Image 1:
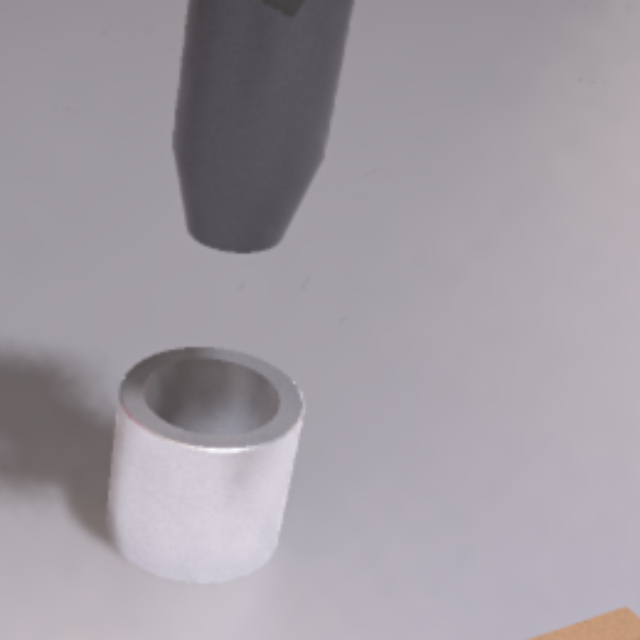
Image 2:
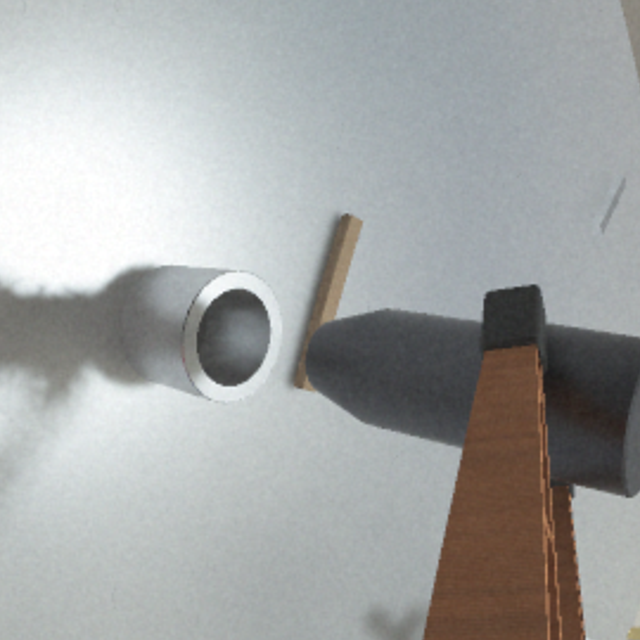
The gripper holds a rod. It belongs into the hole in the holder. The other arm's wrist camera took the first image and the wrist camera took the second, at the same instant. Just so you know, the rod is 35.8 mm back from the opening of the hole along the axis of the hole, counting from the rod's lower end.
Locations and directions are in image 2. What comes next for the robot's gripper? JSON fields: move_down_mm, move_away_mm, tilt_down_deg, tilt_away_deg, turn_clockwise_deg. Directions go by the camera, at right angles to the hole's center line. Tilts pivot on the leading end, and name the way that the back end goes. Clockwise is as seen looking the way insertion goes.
{"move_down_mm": -0.1, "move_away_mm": 0.1, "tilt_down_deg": 0, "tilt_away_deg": 0, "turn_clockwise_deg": 0}
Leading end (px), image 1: [235, 229]
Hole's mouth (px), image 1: [211, 395]
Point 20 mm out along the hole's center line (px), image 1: [224, 306]
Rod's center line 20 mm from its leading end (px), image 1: [251, 122]
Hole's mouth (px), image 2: [235, 337]
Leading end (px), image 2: [330, 357]
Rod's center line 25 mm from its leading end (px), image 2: [417, 374]
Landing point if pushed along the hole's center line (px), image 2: [235, 337]
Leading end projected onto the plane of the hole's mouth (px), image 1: [210, 395]
